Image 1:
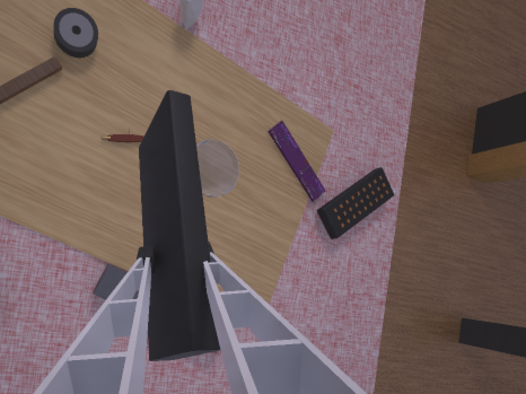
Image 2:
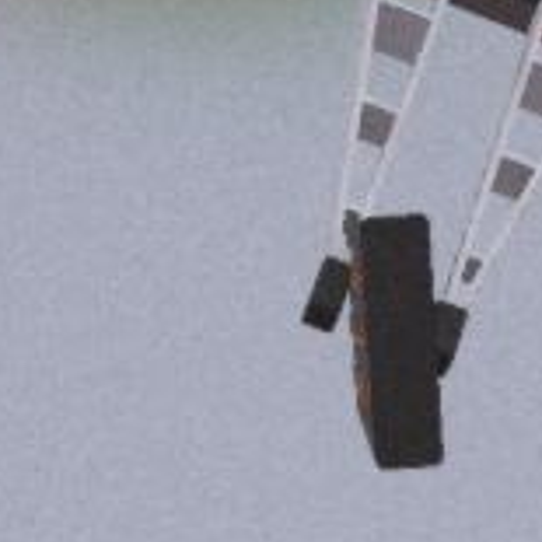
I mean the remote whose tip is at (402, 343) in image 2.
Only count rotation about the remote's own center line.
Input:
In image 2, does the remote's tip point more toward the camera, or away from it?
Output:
Toward
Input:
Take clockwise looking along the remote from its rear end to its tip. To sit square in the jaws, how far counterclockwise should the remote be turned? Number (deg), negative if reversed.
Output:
25
